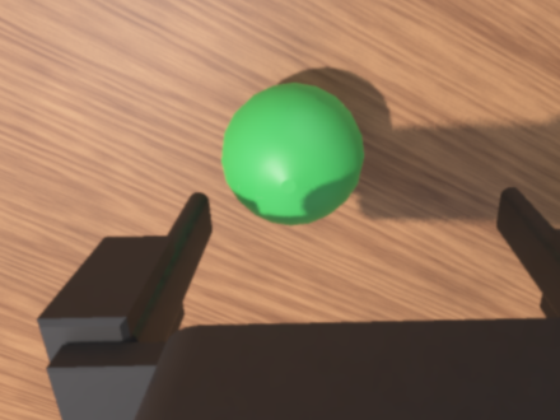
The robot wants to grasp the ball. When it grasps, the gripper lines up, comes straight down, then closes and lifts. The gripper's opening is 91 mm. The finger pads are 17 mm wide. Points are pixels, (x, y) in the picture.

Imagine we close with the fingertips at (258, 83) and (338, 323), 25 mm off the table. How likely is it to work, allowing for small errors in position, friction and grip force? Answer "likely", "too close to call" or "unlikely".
likely
